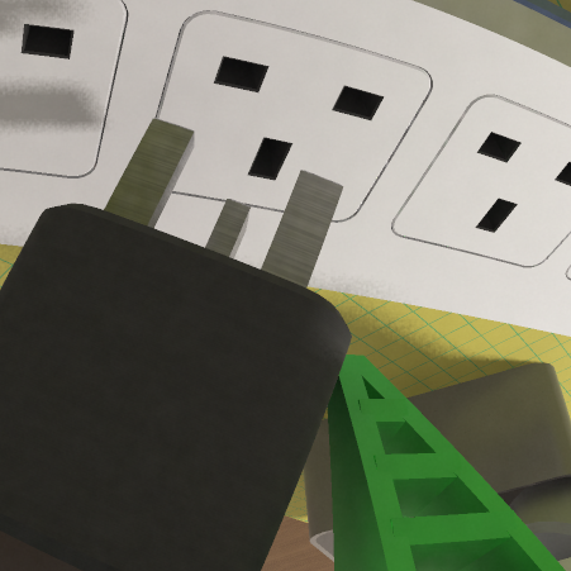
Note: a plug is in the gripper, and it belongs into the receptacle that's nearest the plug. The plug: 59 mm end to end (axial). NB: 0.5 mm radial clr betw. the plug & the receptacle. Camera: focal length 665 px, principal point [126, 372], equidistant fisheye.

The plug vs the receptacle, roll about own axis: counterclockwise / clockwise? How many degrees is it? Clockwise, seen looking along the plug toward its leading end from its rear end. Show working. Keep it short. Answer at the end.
Across its leading end, its midline runs from [157, 159] to [328, 222]
Matched to the receptacle, that would run from [158, 150] to [323, 230]
So it's rolled about 11° counterclockwise
Answer: 11 degrees counterclockwise
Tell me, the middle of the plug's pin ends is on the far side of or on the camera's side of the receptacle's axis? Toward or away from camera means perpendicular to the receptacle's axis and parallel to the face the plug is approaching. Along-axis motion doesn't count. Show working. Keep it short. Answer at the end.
Leading end at [241, 189], receptacle at [283, 129]
Gap along the axis ≈ 20.9 mm
Pushed straight in, it lands at [229, 109]
Its miss has a component of 29.0 px towards the camera
Scale that way ≈ 4.38 px/mm
Offset = 29.0 / 4.38 = 6.6 mm
Answer: Camera's side
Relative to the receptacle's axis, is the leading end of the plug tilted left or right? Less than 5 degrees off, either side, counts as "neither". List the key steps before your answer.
Leading end at [241, 189]
50 mm back along its center line: [104, 494]
If it were straight, that would be at [277, 503]
The difference has a component of 186.1 px left
At about 8.03 px/mm, that's 186.1 / 8.03 = 23.2 mm
Its rear end leans asin(23.2 / 50) = 28° that way, so its leading end points right
Answer: Right
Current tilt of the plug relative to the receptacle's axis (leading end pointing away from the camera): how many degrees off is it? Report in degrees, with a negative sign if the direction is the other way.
-10
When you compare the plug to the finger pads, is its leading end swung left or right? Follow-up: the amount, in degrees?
24 degrees right
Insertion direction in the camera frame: [0.02, -0.85, 0.52]
